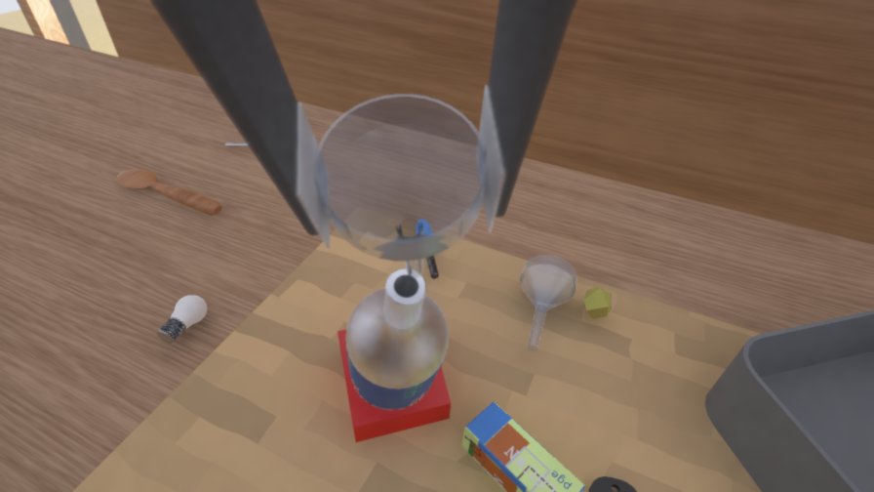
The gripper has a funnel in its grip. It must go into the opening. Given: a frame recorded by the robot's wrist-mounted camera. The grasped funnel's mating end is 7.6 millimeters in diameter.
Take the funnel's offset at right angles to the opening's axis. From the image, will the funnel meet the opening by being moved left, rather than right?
Yes
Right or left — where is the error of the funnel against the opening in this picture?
Right
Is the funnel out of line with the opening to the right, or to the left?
right
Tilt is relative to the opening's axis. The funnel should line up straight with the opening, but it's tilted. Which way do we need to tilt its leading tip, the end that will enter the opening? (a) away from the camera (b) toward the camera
b
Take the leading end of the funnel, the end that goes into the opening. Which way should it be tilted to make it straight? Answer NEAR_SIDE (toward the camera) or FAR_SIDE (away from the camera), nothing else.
NEAR_SIDE
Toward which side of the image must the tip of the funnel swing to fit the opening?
Left
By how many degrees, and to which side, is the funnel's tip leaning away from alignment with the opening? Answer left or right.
6 degrees, right
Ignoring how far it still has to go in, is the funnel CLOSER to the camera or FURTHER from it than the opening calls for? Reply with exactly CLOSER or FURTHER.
FURTHER
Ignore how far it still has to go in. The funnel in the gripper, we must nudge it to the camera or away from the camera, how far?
To the camera, 3 mm.
